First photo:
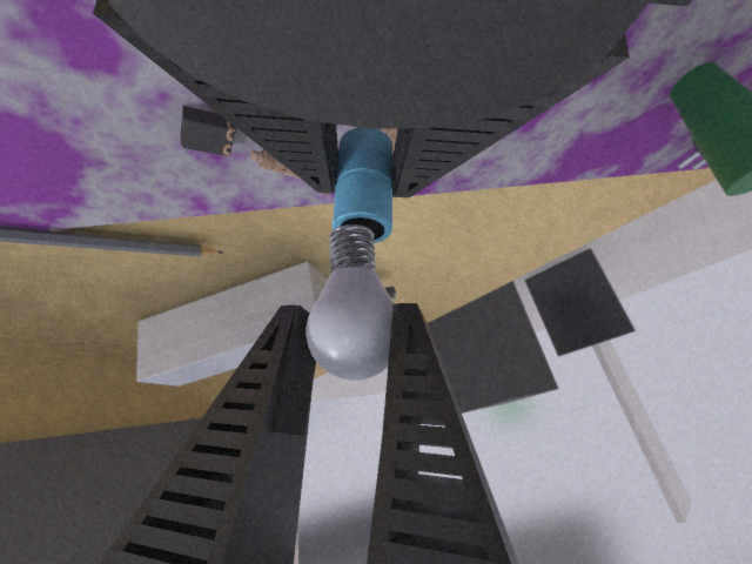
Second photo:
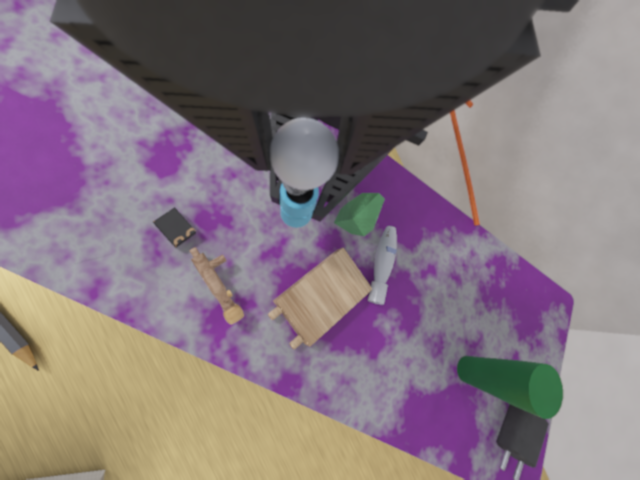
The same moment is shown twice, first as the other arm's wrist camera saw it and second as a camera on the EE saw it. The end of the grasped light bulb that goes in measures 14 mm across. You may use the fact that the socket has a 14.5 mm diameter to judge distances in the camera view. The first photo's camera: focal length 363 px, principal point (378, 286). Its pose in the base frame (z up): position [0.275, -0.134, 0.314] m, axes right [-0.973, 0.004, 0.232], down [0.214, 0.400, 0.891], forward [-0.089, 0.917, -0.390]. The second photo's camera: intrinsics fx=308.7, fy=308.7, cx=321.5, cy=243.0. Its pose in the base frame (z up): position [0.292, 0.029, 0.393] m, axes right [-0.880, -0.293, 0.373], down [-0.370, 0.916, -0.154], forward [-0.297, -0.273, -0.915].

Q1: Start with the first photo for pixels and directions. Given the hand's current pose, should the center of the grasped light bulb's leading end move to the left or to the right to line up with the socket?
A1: Right
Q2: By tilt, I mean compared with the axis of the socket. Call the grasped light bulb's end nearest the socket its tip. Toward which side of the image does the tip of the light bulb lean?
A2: Left
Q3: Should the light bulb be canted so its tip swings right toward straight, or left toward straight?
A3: Right
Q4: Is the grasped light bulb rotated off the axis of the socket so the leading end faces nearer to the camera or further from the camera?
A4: Nearer
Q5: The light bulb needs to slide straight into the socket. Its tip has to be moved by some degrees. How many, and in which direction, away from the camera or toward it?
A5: 2.0 degrees, away from the camera.
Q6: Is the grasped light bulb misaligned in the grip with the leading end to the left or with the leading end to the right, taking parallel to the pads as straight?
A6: Left
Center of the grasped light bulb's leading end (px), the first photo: (351, 234)
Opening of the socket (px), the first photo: (362, 230)
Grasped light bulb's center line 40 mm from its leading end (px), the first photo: (356, 364)
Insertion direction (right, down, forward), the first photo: [0.02, -0.92, 0.38]
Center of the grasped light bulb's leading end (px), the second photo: (295, 182)
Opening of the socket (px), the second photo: (299, 190)
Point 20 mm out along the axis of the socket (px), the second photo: (302, 172)
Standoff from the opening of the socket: 3.1 mm
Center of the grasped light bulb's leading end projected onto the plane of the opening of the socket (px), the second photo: (295, 184)
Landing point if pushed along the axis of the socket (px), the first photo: (352, 226)
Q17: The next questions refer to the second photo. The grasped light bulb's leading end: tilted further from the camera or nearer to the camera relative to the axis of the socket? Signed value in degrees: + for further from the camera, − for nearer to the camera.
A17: 3.2
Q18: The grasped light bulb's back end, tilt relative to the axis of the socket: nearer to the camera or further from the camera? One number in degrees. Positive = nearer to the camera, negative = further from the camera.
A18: 3.2
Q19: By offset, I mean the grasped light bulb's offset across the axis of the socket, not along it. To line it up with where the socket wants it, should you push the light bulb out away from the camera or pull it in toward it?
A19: Pull in
